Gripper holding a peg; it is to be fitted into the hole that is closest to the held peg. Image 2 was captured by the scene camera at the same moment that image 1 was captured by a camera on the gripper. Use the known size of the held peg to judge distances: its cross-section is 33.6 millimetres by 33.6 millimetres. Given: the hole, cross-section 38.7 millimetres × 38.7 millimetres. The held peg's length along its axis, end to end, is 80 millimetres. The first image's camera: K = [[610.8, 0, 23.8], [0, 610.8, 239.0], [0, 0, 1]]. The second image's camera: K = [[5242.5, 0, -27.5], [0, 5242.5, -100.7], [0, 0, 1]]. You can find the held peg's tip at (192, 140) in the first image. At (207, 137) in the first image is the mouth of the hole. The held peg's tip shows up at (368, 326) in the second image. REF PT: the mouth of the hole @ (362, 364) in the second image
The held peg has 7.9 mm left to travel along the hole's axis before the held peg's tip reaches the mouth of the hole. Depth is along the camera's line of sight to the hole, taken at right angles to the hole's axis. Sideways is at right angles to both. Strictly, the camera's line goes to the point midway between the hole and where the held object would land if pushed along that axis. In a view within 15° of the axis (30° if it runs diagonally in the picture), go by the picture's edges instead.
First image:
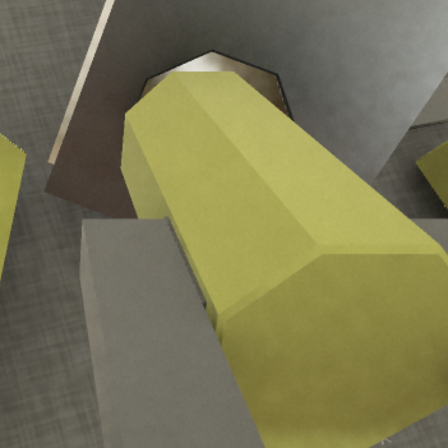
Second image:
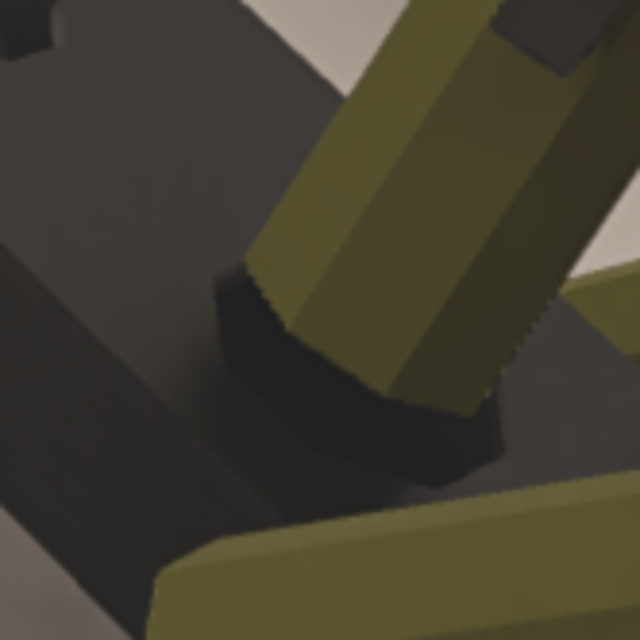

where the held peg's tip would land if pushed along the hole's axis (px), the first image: (190, 130)
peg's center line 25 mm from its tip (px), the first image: (221, 183)
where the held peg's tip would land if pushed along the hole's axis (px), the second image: (340, 371)
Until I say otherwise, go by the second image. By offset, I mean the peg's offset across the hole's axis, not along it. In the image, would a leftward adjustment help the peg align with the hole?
No
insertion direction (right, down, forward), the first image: [0.20, -0.47, 0.86]
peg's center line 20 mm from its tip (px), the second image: (451, 198)
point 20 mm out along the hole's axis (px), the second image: (433, 247)
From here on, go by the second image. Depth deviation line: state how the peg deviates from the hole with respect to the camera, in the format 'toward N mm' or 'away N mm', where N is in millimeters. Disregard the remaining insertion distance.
toward 4.1 mm
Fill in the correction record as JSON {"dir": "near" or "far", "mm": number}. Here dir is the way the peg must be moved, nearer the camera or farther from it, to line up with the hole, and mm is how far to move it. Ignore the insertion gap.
{"dir": "far", "mm": 4.1}
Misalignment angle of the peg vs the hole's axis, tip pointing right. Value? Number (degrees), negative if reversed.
-2
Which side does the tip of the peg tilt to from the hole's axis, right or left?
left
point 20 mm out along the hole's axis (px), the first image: (212, 166)
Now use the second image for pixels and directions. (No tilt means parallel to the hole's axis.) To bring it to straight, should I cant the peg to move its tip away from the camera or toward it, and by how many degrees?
Tip away from the camera, 11°
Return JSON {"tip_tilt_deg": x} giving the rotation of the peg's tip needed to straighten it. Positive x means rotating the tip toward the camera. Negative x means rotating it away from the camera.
{"tip_tilt_deg": -11}
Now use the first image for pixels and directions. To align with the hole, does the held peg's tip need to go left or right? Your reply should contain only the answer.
right
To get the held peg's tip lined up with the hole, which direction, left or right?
right
